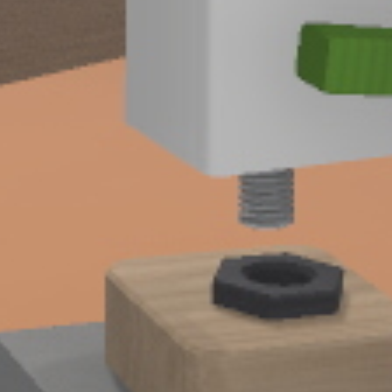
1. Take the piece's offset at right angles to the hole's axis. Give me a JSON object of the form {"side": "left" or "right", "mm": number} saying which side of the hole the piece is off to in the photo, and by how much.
{"side": "left", "mm": 2.2}
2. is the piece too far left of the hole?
yes
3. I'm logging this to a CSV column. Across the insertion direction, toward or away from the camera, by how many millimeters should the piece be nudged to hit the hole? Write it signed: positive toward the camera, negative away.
-11.8
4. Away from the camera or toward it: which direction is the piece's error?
Toward the camera.
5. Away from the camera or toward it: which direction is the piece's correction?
Away from the camera.
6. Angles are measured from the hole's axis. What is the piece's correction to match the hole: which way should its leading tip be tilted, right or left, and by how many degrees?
Left, 2 degrees
